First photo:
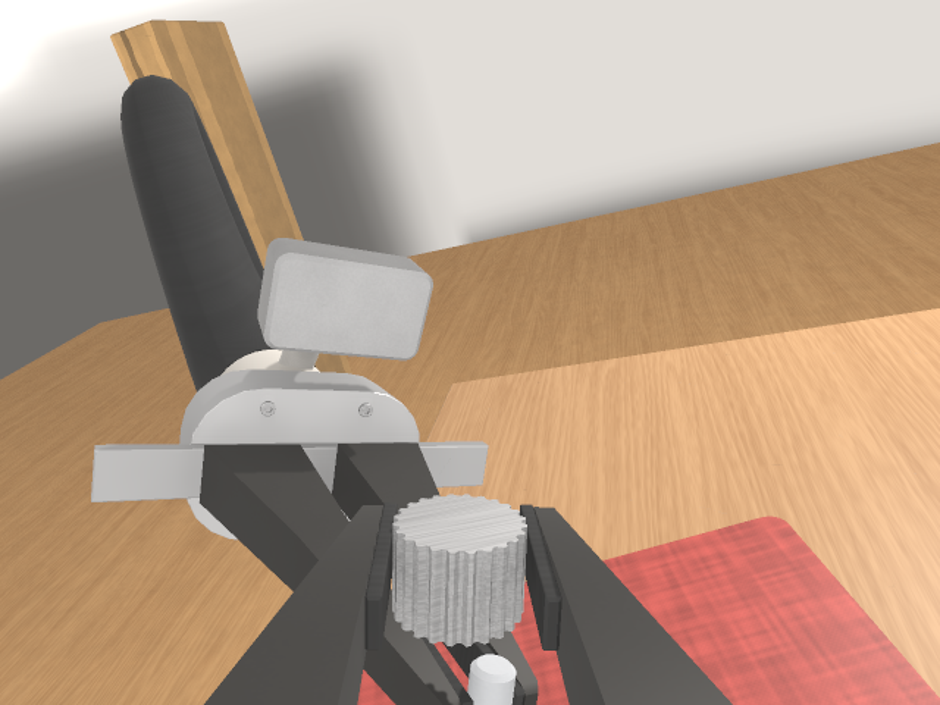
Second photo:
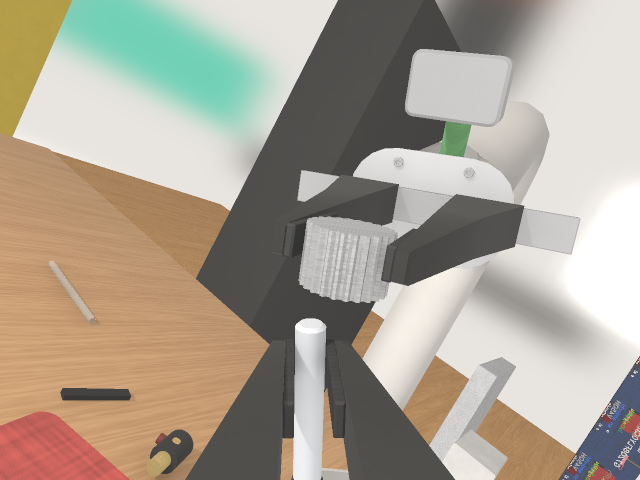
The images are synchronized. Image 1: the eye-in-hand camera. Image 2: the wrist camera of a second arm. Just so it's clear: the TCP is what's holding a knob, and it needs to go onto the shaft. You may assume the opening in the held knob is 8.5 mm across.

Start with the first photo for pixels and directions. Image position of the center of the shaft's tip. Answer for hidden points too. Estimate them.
(494, 664)
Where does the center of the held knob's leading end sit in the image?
(457, 605)
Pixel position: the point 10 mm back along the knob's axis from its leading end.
(459, 552)
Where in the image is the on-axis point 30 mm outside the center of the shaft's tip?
(514, 502)
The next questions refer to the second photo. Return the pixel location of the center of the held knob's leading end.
(342, 286)
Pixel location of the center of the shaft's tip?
(310, 323)
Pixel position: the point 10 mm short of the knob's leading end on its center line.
(348, 248)
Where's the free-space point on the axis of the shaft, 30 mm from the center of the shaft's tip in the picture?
(313, 211)
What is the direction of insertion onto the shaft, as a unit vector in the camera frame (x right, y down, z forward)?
[-0.03, 0.97, 0.24]
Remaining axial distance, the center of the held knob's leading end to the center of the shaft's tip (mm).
11.1 mm
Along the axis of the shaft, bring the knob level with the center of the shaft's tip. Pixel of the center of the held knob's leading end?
(341, 326)
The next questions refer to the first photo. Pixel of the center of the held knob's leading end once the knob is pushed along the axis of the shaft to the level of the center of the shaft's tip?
(450, 666)
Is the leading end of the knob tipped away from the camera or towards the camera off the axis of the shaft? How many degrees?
5° away
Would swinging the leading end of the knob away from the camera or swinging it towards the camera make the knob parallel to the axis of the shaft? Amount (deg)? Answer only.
5° towards
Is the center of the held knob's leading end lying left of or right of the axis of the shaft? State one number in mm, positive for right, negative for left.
-7.6
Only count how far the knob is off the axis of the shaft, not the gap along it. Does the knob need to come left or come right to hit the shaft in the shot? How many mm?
Right, 7.6 mm
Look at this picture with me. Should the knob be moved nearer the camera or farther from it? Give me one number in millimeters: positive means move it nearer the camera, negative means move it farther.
-2.6 mm
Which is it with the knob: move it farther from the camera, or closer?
Move it farther from the camera, 2.6 mm.
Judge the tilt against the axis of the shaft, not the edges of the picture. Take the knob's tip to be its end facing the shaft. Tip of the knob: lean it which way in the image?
Left
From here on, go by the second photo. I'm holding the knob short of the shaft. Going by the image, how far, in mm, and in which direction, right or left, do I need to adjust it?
8.0 mm, left
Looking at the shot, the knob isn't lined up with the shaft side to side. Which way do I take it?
Left
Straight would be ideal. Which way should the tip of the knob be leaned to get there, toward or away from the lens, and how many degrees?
Away from the lens, 3°
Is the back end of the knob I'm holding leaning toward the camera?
No.
